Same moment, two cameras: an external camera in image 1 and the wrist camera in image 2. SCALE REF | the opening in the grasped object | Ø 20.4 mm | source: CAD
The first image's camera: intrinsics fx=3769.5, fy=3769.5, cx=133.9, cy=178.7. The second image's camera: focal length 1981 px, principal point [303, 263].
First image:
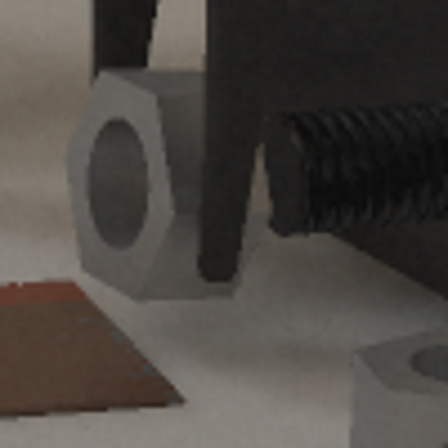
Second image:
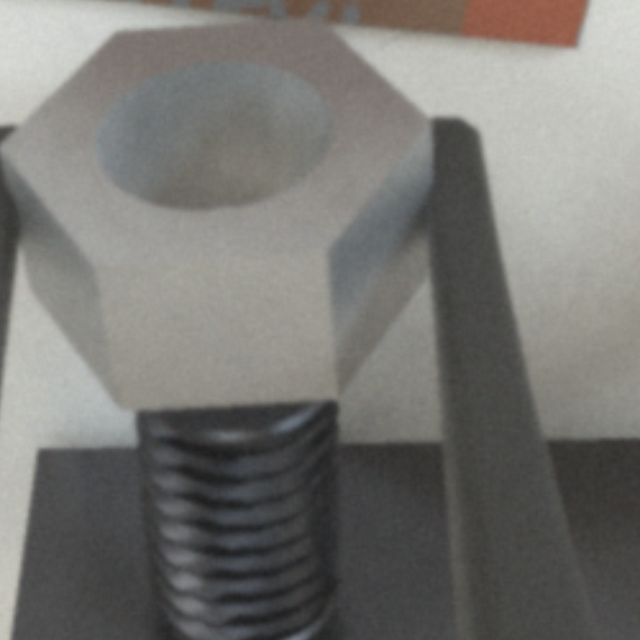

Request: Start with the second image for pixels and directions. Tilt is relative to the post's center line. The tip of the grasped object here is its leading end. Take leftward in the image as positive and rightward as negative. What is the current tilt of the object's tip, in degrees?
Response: -3°
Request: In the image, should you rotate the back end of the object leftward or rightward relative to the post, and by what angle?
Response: Rightward, 3°
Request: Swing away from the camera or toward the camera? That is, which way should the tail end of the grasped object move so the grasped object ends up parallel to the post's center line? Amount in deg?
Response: Away, 5°
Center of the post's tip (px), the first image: [276, 176]
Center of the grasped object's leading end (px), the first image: [215, 182]
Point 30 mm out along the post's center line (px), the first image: [99, 194]
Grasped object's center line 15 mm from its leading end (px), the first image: [129, 184]
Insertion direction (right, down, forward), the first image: [0.91, -0.09, 0.40]
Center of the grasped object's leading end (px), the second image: [232, 279]
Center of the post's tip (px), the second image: [234, 367]
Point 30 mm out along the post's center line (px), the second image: [221, 97]
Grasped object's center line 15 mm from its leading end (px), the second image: [216, 151]
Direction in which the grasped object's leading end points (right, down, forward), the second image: [0.07, 0.74, 0.67]
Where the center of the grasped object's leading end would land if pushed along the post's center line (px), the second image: [236, 367]
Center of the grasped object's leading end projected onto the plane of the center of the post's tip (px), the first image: [275, 176]
